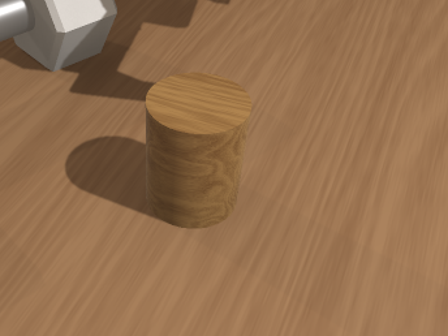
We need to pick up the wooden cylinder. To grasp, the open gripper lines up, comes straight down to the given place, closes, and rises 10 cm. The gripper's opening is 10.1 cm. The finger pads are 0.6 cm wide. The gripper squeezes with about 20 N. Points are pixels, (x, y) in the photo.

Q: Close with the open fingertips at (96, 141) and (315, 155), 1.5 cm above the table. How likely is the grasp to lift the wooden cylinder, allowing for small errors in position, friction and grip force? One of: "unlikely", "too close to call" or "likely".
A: too close to call
